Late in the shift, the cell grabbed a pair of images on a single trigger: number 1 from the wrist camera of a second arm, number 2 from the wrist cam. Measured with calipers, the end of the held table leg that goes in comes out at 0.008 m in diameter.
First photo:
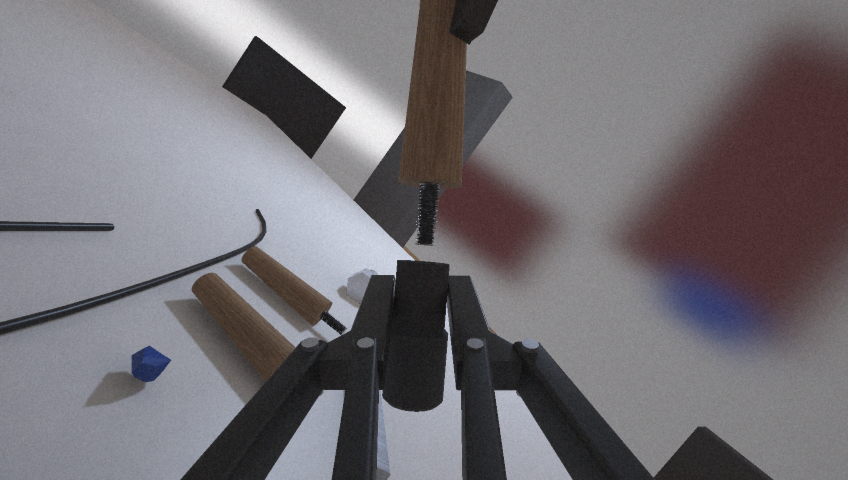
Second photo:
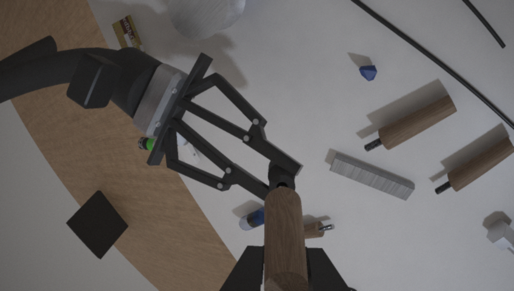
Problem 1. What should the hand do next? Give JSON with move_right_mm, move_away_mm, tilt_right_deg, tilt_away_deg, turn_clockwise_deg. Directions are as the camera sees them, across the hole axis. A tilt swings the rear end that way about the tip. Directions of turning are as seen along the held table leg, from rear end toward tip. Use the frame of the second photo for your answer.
{"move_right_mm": 0.1, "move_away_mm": 0.0, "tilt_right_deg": 0, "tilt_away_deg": 0, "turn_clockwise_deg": 0}
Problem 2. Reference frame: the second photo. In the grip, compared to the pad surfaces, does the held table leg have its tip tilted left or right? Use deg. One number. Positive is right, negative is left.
1
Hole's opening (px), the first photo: [423, 262]
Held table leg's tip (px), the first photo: [424, 245]
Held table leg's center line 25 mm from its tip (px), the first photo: [430, 178]
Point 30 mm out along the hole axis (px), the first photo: [429, 181]
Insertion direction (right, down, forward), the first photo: [-0.08, 1.00, -0.01]
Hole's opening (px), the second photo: [282, 187]
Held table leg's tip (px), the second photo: [282, 190]
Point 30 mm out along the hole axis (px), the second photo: [283, 204]
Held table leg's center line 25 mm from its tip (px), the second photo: [282, 205]
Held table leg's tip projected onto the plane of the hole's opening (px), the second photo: [282, 187]
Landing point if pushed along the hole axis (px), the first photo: [423, 262]
